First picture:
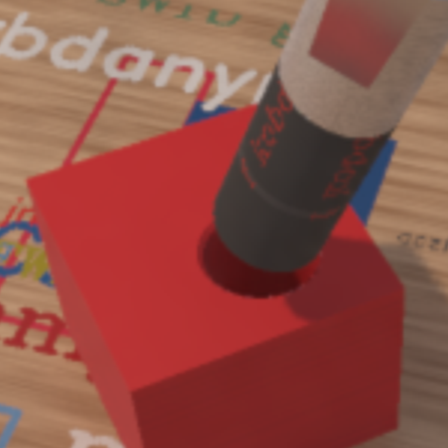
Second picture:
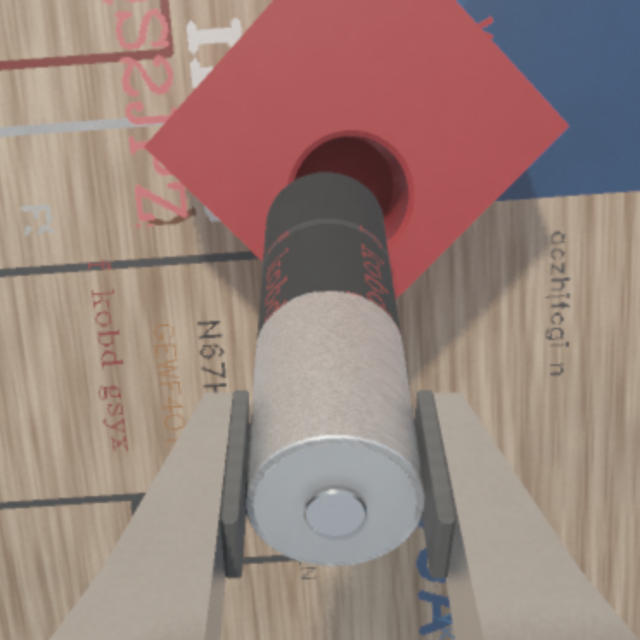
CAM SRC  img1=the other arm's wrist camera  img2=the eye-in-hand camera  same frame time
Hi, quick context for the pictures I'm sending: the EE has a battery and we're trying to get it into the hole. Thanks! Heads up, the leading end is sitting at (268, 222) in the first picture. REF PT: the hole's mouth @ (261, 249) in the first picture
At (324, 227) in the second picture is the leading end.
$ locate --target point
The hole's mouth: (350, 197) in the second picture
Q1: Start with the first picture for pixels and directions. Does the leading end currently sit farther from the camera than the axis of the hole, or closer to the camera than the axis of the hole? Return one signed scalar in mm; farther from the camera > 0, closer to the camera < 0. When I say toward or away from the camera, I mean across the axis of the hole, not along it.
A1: -7
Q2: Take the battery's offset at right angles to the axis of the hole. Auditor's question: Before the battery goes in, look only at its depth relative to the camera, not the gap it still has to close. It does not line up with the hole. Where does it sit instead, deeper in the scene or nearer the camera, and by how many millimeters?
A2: Nearer the camera, 7 mm
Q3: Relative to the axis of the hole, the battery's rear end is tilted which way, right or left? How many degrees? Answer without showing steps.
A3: right, 19.4°
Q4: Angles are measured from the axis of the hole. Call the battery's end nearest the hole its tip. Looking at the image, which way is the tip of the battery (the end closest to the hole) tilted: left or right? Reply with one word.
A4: left
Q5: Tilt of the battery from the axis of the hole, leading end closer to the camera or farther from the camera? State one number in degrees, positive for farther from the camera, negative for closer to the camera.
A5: 9.7
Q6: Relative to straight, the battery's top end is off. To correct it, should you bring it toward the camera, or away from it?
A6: away
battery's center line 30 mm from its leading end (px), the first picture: (324, 119)
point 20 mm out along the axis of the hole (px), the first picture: (255, 173)
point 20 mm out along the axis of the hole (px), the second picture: (356, 204)
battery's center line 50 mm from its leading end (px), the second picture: (331, 400)
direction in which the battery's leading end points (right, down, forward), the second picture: [0.00, -0.61, 0.79]
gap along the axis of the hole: 14 mm
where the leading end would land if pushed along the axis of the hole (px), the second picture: (322, 220)
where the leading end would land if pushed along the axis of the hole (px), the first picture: (272, 275)
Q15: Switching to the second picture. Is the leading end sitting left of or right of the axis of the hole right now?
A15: left
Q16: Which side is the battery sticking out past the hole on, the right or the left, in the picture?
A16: left
